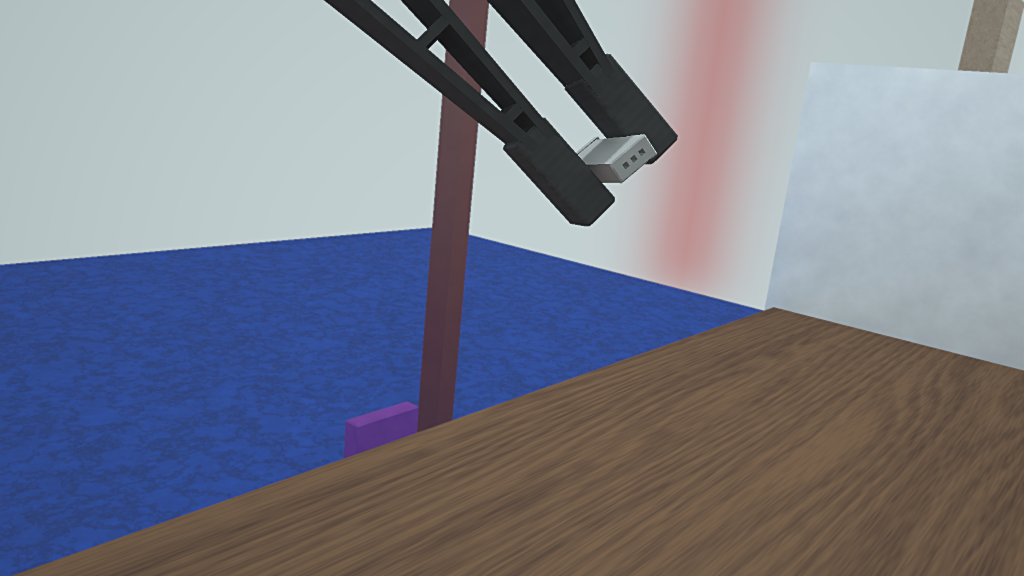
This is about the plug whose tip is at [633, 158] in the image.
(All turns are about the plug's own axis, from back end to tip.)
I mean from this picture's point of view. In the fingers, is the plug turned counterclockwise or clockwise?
Clockwise
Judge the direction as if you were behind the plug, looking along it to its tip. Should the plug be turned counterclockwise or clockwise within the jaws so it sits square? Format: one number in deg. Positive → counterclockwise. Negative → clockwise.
-6
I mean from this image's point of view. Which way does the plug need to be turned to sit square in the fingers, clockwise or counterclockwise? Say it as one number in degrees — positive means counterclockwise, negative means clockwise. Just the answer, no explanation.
6
